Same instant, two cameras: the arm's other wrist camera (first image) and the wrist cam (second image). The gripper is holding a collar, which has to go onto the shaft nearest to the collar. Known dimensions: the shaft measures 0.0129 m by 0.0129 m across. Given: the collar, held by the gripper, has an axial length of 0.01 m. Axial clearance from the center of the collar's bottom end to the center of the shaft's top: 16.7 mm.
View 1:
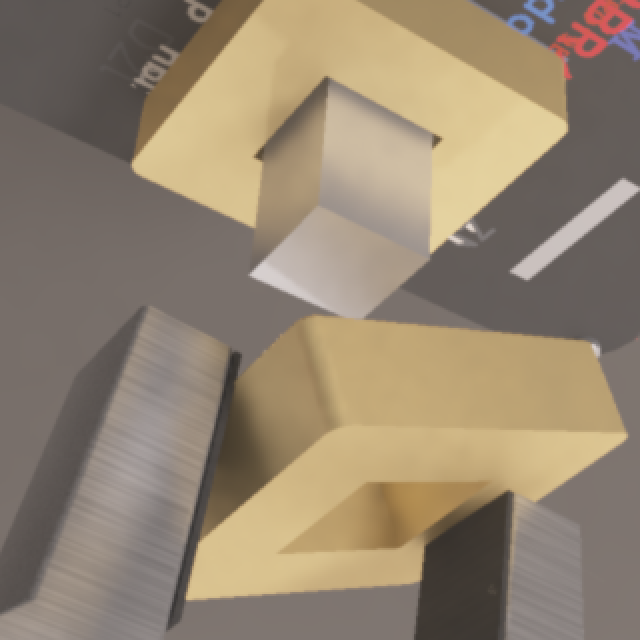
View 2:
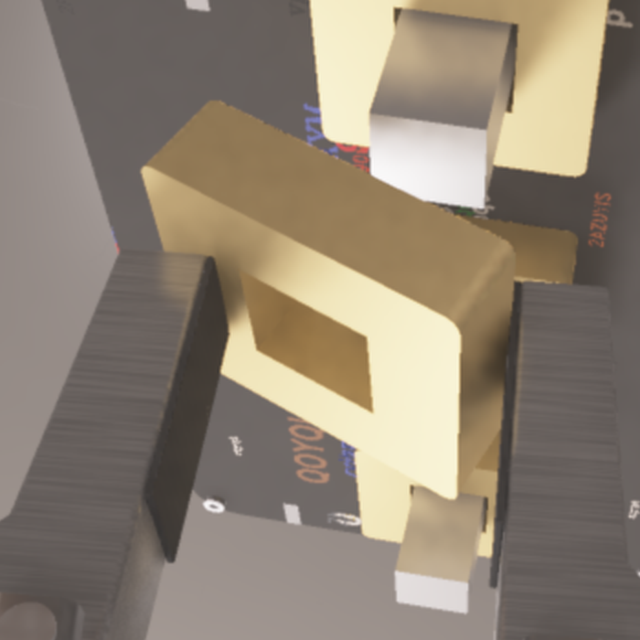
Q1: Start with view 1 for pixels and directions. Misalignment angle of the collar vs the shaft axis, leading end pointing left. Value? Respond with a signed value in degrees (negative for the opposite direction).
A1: 19
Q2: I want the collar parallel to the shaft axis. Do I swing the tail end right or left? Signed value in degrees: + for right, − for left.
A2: -19
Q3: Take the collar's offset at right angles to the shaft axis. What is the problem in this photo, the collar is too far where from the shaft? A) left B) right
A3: B
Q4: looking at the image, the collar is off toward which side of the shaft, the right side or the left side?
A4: the right side
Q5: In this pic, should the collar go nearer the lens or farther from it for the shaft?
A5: Nearer
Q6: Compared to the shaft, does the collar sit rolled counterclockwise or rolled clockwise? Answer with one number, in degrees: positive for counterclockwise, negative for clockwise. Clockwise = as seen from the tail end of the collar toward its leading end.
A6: -1
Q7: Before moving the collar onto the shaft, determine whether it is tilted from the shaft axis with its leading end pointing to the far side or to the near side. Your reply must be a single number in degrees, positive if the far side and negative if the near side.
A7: -9
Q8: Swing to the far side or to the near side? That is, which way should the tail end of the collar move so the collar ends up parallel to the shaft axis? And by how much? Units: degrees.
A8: 9 degrees to the near side
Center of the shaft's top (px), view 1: (339, 267)
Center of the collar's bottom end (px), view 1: (354, 420)
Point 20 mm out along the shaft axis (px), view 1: (327, 436)
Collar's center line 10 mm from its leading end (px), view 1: (384, 517)
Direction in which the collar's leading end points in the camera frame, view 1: [-0.31, -0.86, 0.40]
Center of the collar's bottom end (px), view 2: (365, 272)
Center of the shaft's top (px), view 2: (427, 162)
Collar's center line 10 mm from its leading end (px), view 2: (308, 344)
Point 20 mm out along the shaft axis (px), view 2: (388, 306)
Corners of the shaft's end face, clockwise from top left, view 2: (368, 113), (486, 130), (483, 208), (372, 192)
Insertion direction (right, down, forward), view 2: [0.15, -0.75, 0.64]
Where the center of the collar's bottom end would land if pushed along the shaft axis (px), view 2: (399, 154)
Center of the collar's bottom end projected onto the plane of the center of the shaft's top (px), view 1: (362, 282)
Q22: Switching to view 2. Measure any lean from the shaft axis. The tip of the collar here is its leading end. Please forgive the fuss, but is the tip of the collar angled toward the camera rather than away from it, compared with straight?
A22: Yes
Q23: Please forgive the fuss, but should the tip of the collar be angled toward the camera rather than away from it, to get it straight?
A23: No
